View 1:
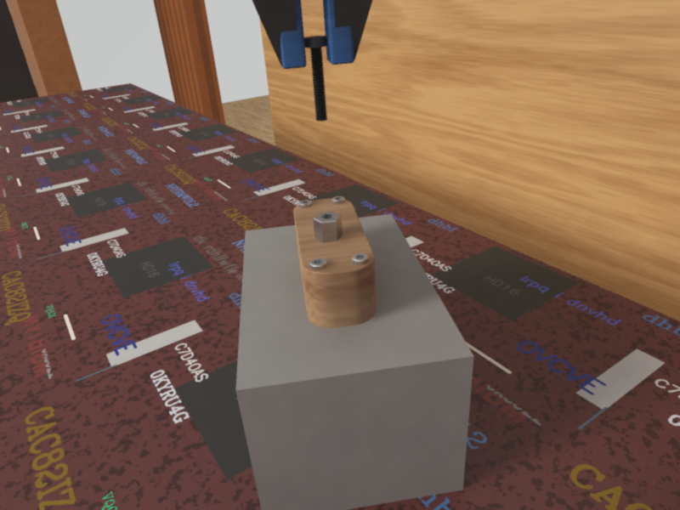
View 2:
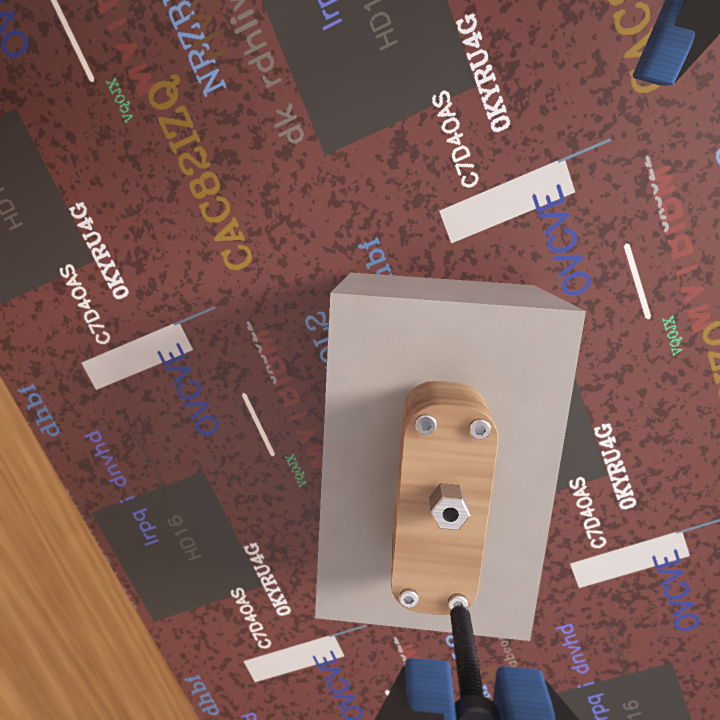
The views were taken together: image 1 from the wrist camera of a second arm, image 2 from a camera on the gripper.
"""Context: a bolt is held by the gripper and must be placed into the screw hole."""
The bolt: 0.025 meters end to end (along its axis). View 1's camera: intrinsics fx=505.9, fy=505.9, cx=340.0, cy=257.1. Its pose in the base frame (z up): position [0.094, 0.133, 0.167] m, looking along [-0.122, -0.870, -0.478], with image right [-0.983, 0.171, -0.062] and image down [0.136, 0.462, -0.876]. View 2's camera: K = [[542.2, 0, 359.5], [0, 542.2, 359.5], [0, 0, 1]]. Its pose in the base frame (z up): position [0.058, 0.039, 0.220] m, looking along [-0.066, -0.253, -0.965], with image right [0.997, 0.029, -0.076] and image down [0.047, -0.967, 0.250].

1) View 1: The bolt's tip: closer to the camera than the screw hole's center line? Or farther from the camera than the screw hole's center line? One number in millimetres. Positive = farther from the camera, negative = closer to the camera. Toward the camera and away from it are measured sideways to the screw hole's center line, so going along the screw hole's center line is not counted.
1.9
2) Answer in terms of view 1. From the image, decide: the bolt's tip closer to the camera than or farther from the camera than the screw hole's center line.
farther
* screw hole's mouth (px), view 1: (327, 216)
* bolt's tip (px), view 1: (321, 119)
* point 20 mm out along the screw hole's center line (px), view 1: (322, 163)
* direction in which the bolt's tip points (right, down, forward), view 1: [0.06, 0.88, 0.48]
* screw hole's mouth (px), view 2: (450, 514)
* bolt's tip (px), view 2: (459, 613)
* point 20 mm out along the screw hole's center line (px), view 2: (458, 561)
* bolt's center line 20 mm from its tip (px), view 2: (472, 699)
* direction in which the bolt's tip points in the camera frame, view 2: [0.08, -0.25, 0.97]
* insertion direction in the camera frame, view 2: [0.08, -0.25, 0.97]
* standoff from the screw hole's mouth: 34.2 mm
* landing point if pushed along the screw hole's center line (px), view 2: (446, 520)
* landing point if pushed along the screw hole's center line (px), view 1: (329, 214)
